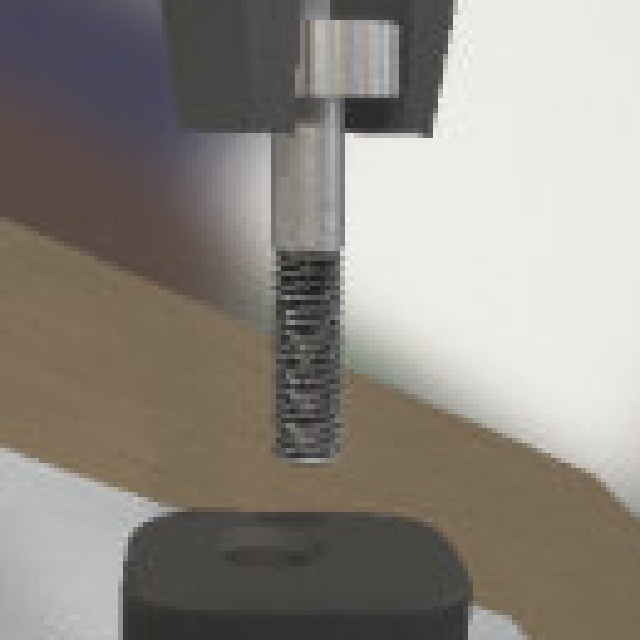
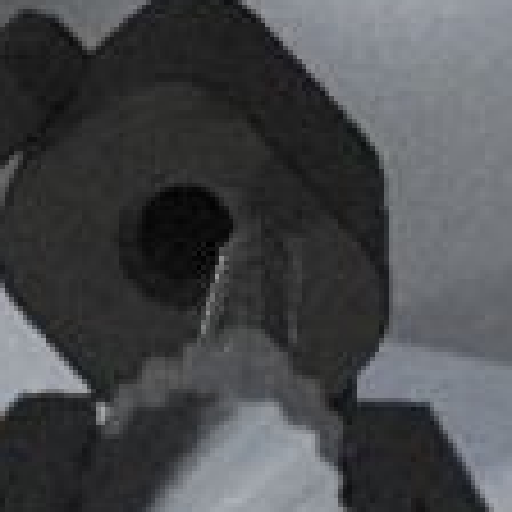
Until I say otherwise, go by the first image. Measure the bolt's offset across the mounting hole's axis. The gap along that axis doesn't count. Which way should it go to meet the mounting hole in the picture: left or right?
Left
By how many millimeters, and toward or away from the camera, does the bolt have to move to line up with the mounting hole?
5 mm toward the camera.
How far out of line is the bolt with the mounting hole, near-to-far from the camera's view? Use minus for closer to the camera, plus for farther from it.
+5 mm
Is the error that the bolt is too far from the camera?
Yes
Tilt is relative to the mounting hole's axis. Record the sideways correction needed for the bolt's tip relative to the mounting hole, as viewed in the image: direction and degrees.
Left, 2°
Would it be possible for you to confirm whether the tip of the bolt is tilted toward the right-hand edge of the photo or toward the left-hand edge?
It is tilted toward the right-hand edge.
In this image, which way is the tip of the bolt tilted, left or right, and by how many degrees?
Right, 2 degrees
